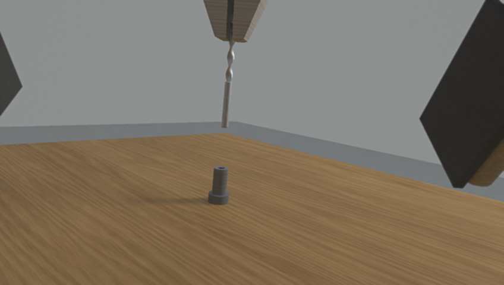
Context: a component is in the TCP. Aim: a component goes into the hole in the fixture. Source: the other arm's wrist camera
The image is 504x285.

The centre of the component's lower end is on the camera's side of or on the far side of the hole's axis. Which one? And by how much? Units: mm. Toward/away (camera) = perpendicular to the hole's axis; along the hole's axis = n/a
Unclear from this view: somewhere between 9 mm to the camera's side and 2 mm to the far side. I'd look again from closer, or from another side.
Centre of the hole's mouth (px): (221, 167)
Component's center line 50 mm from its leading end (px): (231, 42)
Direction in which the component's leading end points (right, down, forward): [-0.09, 0.98, 0.16]
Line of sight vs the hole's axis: 76°

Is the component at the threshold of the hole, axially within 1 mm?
No
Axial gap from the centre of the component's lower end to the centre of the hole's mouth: 25 mm
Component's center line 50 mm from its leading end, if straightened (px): (232, 42)
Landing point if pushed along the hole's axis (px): (221, 167)
